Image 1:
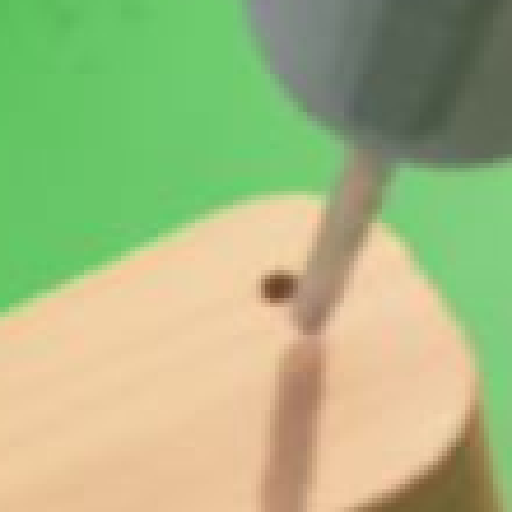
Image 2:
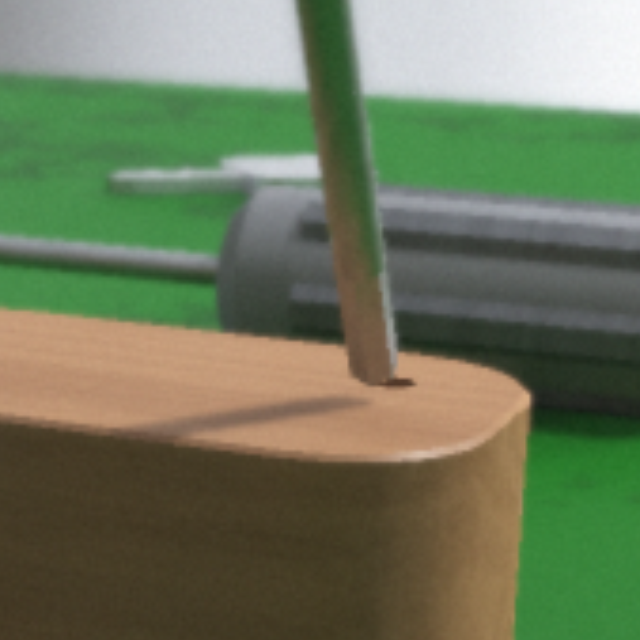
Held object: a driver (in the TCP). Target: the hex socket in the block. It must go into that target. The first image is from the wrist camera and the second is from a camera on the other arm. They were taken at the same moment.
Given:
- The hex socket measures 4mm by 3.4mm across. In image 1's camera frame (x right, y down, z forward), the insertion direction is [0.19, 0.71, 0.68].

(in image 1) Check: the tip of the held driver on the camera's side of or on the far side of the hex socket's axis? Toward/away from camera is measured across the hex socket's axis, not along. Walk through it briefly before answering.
Image 1: bottom at [310, 316], hex socket at [279, 287]
Image 2: bottom at [374, 371], hex socket at [391, 382]
Let g be the gap along the axis, d the offset away from image 1's camera, and s the offset to the right in image 1
s ≈ 1.7 mm
In image 1 it looks -2.8 mm out along the axis: 0.66 g + 0.75 d = -2.8
In image 2 it looks 0.7 mm out along the axis: 0.97 g + 0.2 d - 0.11 s = 0.7
Solving: g = 2.1 mm, d = -5.5 mm
Answer: Camera's side

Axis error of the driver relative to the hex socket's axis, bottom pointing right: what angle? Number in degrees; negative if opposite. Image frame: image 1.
-7

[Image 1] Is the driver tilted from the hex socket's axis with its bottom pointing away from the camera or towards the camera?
Away

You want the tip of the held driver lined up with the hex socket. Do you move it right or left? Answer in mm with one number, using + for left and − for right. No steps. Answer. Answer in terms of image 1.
1.7
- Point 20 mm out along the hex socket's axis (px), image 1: [232, 118]
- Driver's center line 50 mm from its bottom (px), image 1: [373, 149]
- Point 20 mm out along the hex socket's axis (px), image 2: [406, 111]
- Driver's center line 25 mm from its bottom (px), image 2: [335, 88]
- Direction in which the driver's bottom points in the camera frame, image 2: [0.17, 0.70, 0.69]
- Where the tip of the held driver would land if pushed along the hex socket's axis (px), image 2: [373, 399]
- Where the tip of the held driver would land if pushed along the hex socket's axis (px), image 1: [314, 333]
